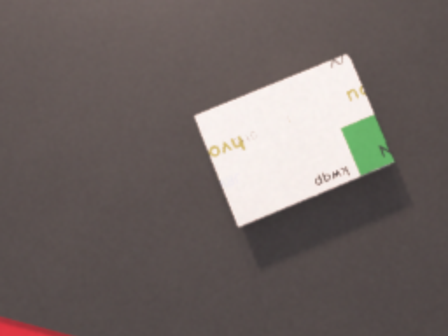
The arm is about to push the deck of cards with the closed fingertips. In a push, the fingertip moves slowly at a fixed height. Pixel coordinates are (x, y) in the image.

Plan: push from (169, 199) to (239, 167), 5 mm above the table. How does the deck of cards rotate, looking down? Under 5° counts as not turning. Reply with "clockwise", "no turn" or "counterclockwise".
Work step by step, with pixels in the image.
In the image, it goes mostly right.
The center of mass is at (294, 140).
The push's line passes through the center of mass.
Pushing right, through the center of mass, slides it with almost no turn.
Answer: no turn
